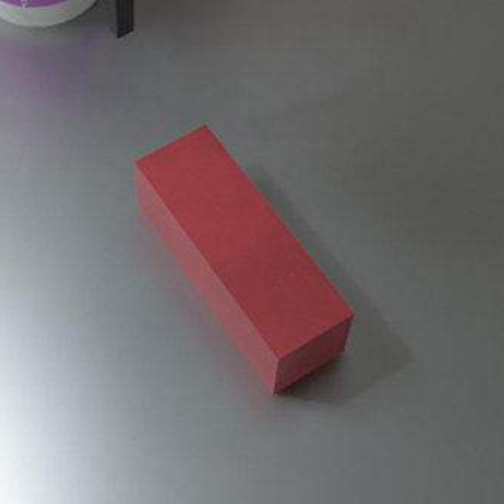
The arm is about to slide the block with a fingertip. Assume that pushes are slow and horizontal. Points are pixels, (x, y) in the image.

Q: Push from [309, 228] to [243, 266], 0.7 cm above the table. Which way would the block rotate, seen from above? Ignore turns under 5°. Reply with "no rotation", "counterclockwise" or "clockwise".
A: no rotation

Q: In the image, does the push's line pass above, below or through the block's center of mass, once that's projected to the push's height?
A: Through it
